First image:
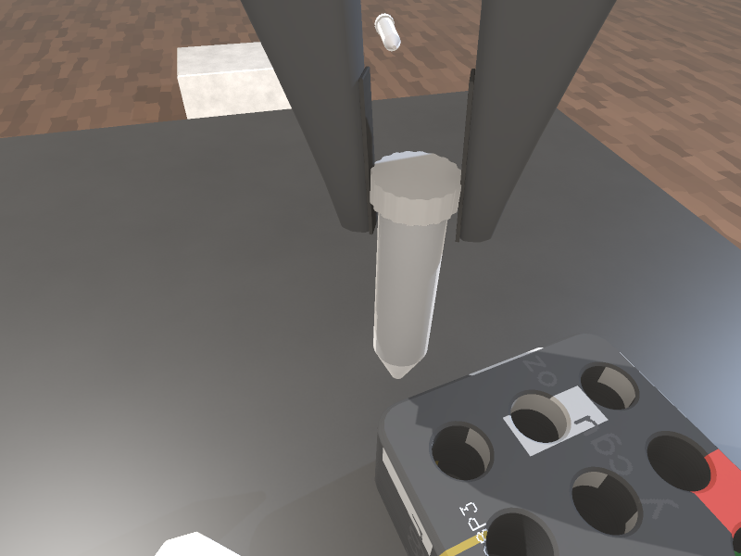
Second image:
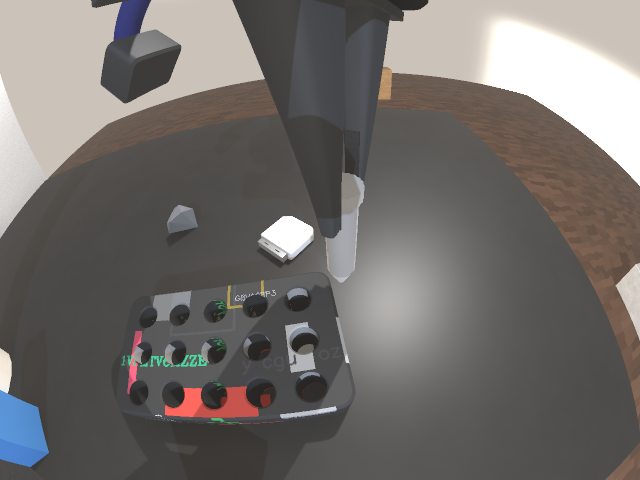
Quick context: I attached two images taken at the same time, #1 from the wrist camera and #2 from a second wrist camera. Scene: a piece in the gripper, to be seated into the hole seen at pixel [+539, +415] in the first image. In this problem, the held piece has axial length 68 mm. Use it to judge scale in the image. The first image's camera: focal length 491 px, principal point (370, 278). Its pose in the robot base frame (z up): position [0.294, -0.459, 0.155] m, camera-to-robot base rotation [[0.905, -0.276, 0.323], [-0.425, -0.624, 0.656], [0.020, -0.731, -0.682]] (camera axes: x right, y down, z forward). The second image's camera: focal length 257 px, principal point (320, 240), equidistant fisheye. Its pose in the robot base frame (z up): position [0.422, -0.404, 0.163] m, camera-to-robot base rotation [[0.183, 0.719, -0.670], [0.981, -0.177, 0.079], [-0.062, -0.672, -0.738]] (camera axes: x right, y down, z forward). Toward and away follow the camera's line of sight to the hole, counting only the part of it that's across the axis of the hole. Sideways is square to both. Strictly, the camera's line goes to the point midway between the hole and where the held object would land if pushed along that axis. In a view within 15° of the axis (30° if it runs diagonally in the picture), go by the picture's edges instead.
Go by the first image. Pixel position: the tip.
(397, 373)
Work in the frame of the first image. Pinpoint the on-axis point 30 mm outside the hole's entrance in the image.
(570, 349)
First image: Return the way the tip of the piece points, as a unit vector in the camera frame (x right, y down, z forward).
[-0.02, 0.73, 0.68]
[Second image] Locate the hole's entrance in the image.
(303, 339)
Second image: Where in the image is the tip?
(341, 279)
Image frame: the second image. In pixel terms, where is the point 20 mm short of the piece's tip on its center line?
(341, 259)
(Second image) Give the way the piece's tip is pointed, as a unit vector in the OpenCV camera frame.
[0.06, 0.67, 0.74]
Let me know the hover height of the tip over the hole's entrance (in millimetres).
3 mm
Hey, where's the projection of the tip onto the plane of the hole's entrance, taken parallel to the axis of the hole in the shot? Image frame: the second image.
(341, 282)
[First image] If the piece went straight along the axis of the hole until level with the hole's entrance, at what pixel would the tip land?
(397, 379)
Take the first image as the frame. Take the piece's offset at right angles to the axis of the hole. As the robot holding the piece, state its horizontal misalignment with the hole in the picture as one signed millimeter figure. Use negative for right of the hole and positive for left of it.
+42 mm
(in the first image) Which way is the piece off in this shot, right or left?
It's off to the left.
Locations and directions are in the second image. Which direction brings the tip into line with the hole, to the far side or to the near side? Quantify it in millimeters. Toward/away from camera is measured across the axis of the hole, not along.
Near side, 34 mm
